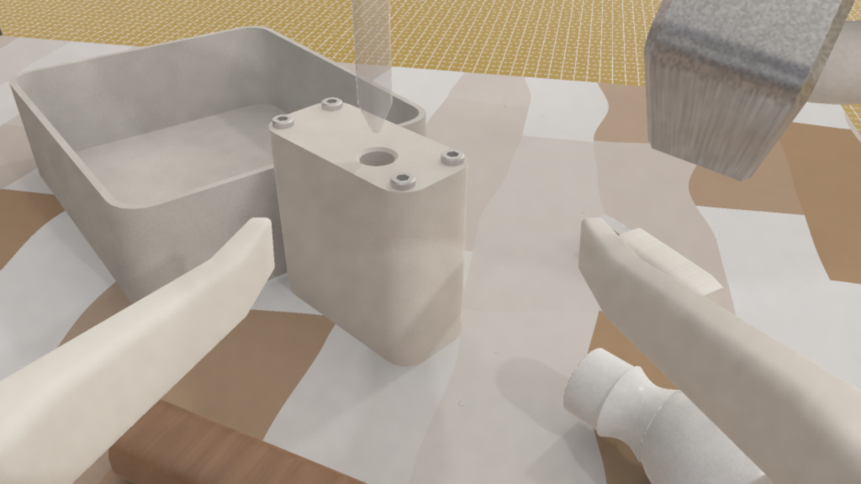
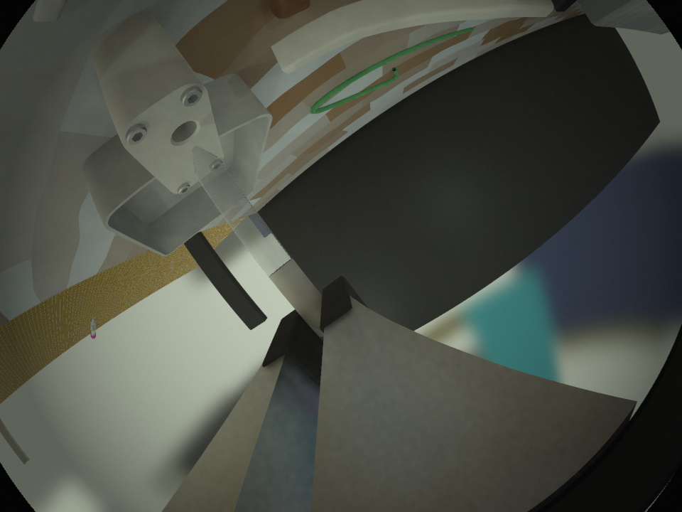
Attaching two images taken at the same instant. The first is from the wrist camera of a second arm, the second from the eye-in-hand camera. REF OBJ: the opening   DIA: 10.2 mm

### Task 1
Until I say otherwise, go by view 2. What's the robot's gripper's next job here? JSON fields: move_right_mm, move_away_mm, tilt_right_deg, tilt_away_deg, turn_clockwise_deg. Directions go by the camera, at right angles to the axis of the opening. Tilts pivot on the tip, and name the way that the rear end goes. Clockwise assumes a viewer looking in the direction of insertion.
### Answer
{"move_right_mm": 0.0, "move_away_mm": 0.0, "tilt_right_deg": 0, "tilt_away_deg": 0, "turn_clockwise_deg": 0}
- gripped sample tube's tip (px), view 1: [376, 131]
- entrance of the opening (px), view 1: [377, 156]
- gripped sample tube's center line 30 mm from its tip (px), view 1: [371, 24]
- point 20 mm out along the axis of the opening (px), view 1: [374, 90]
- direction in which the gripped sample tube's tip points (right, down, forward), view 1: [0.00, 0.83, 0.55]
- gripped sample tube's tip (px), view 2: [194, 148]
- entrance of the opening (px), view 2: [185, 133]
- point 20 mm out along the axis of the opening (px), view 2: [211, 173]
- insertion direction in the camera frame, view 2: [-0.60, -0.79, -0.16]
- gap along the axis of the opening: 7.8 mm
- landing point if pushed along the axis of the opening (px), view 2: [185, 133]
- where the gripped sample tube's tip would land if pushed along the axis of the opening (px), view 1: [377, 156]
